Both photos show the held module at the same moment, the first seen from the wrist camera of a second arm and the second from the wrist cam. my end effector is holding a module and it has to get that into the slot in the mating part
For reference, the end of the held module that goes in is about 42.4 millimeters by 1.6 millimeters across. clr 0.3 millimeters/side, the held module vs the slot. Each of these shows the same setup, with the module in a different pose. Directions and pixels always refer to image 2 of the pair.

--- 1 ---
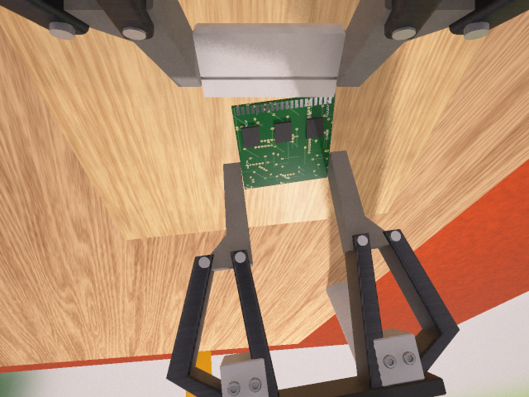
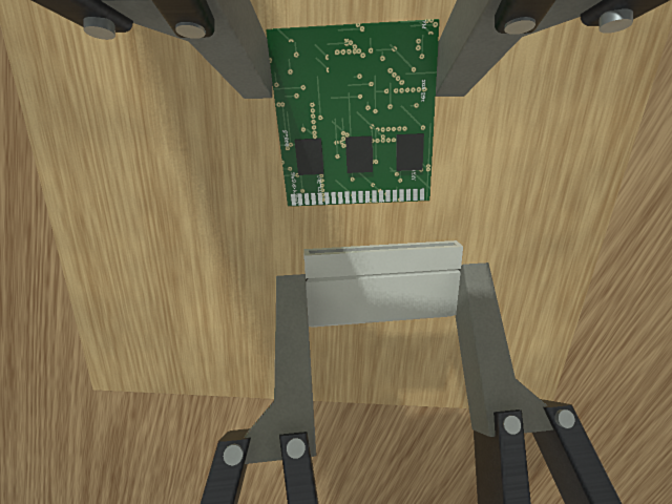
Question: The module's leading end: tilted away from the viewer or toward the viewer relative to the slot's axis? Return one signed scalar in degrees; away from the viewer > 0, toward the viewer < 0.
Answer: 7

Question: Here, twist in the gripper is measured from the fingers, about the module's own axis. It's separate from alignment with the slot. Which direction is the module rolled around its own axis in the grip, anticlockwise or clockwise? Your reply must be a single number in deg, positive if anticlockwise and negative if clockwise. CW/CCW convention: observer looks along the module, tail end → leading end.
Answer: 0

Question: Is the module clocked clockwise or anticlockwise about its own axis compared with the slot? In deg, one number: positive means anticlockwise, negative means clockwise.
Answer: -9

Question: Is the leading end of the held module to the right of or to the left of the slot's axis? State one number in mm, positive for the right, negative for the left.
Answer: -7.7
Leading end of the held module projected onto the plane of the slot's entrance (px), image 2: (358, 236)

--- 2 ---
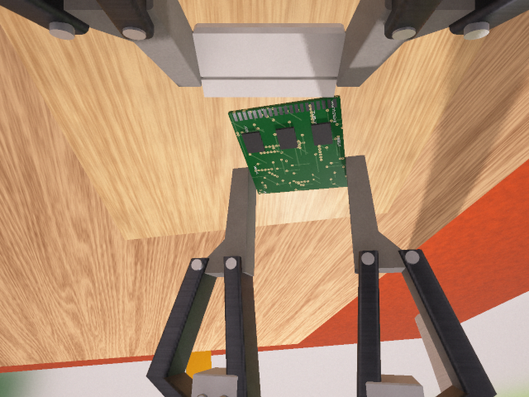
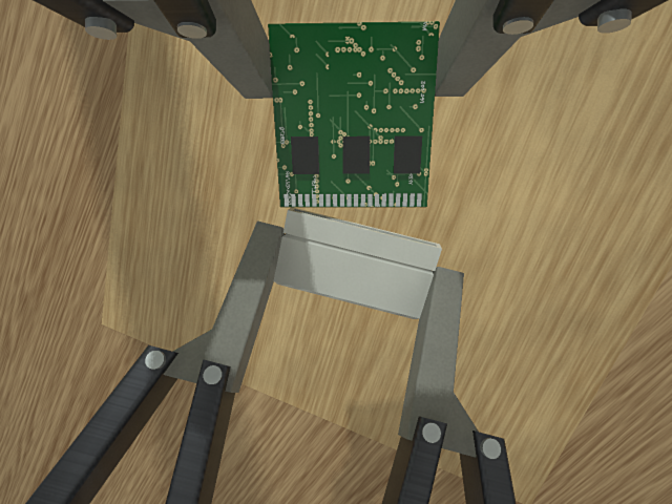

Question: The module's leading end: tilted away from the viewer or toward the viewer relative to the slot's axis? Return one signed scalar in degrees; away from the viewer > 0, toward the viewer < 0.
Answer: 6

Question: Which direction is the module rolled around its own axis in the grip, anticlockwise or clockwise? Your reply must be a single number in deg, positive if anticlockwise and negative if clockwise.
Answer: 0

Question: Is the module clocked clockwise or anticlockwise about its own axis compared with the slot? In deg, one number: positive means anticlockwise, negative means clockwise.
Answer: 5

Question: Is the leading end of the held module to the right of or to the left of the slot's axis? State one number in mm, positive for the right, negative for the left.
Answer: -4.7
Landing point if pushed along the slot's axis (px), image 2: (349, 223)

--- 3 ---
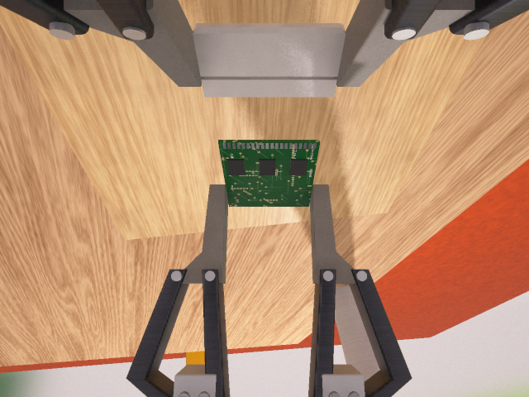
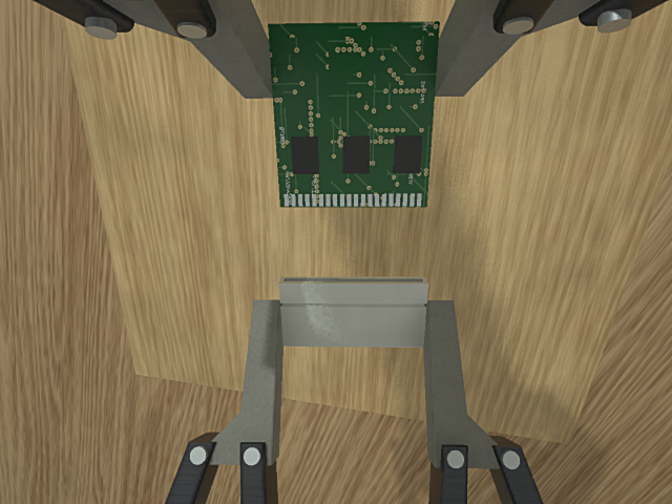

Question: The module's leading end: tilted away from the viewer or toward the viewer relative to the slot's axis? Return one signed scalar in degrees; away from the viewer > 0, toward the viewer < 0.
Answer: 0

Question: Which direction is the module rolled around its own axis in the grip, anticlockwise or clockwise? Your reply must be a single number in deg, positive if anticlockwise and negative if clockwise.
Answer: 0

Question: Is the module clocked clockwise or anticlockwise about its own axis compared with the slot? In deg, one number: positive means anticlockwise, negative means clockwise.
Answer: 0

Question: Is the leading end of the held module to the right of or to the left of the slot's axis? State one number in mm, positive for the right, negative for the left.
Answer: 0.0
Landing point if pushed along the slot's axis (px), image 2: (353, 280)

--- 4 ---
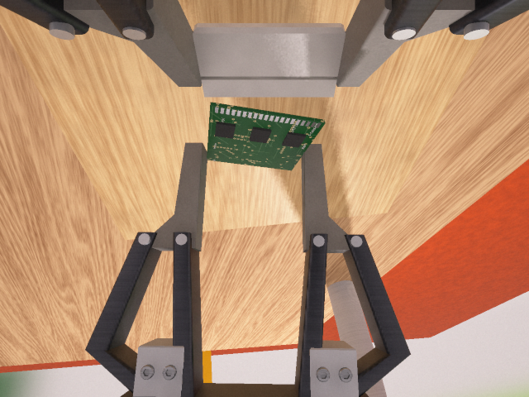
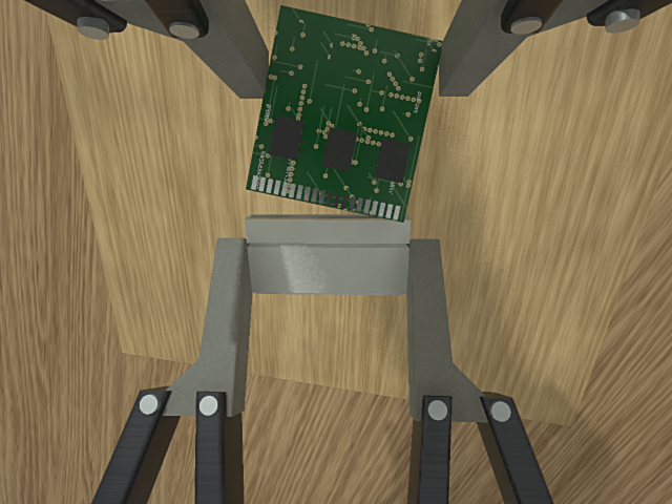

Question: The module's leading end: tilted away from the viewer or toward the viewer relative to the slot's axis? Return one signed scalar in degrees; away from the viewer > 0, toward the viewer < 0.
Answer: -17

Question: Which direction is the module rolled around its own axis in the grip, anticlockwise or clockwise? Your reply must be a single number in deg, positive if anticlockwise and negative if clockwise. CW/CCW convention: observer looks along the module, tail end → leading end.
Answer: 2

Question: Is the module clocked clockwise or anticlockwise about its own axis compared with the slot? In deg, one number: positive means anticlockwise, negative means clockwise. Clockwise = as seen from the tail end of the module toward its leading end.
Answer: 1

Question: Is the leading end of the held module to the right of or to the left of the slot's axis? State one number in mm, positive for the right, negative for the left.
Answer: -0.6
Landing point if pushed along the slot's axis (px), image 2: (325, 223)

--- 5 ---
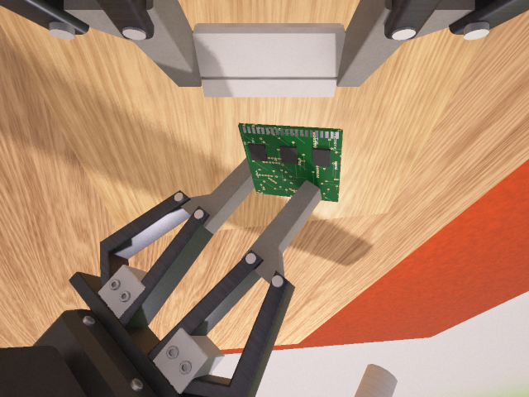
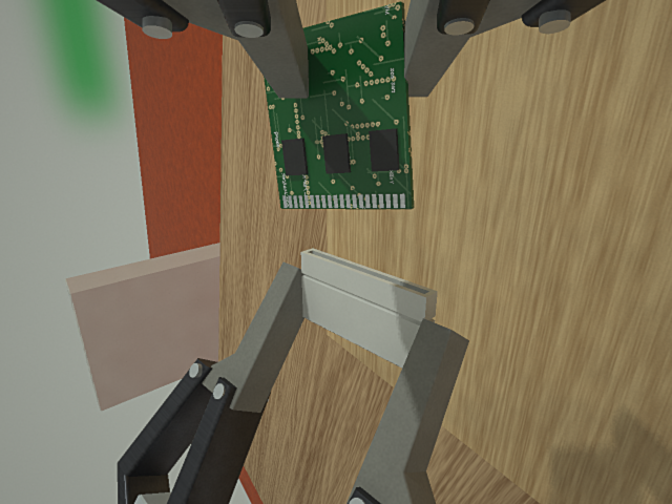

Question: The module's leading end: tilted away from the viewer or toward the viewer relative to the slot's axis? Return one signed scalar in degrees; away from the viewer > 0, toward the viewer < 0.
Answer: -5

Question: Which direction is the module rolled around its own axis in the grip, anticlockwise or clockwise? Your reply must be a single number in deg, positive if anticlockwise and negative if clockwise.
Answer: -29

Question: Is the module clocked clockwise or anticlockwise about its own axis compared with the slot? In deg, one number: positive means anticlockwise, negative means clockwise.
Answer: 13

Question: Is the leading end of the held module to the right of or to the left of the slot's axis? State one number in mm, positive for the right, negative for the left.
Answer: -5.8
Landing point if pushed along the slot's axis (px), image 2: (341, 262)

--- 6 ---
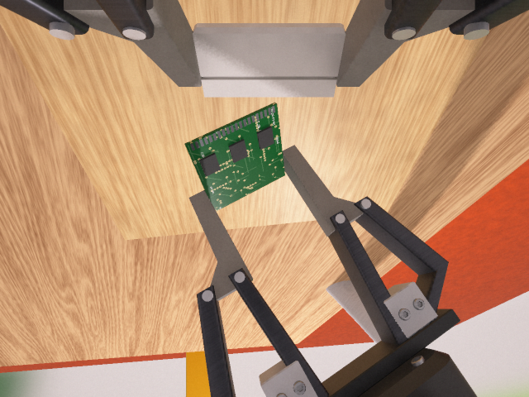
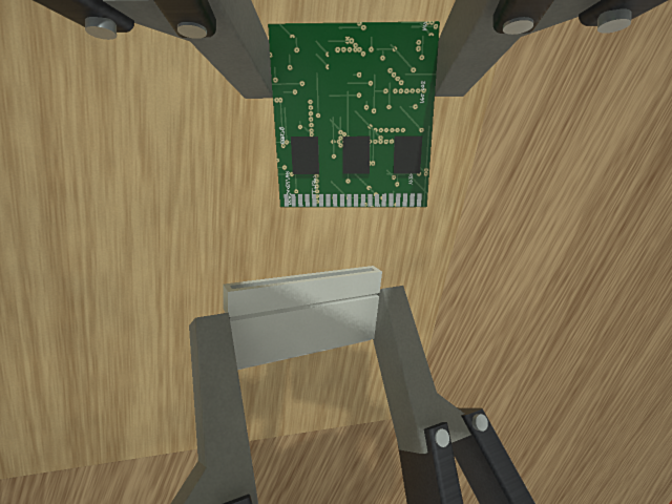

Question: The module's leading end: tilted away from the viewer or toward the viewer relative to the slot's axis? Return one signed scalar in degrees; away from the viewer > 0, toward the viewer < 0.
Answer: 4

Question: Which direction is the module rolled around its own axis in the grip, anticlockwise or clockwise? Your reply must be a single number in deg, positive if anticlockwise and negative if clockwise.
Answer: 0

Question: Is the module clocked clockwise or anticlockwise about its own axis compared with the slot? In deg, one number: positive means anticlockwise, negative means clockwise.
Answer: -30

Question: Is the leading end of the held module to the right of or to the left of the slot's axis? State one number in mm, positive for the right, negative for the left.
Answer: 11.0
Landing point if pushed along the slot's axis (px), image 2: (347, 265)
